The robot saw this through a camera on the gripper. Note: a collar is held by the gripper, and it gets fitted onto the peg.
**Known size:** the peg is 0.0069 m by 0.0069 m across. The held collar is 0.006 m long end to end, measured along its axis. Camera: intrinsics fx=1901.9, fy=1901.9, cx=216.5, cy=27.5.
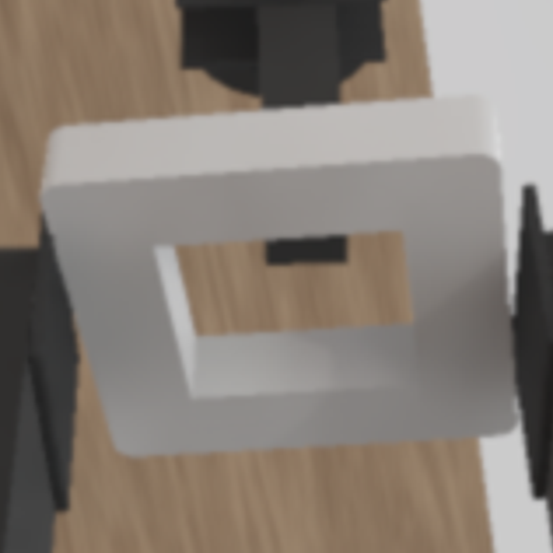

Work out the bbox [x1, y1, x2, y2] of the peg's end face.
[262, 211, 348, 265]

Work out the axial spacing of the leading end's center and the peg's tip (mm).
2.9 mm

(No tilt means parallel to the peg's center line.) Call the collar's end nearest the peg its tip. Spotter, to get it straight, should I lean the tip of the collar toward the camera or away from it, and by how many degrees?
Toward the camera, 3.9°

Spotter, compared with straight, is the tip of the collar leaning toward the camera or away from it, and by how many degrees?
Away from the camera, 3.9°

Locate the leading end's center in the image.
(292, 256)

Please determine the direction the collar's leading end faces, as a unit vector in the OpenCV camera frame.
[0.04, -0.67, 0.74]

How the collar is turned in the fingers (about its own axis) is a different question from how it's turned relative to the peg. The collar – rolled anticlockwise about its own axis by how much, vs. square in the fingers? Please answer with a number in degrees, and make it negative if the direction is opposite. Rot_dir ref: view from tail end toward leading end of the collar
5.4

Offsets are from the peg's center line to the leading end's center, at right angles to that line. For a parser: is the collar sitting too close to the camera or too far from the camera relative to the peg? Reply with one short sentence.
It is too close to the camera.

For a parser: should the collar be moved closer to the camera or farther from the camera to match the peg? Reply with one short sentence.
It should be moved farther from the camera.

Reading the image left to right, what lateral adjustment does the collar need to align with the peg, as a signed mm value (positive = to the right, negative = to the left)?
+1.2 mm

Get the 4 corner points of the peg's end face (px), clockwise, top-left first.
(262, 214), (348, 211), (348, 263), (265, 265)

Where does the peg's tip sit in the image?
(306, 239)

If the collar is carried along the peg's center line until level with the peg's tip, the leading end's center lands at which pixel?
(291, 228)

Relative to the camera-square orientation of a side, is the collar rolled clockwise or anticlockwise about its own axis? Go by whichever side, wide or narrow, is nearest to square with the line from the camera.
Anticlockwise
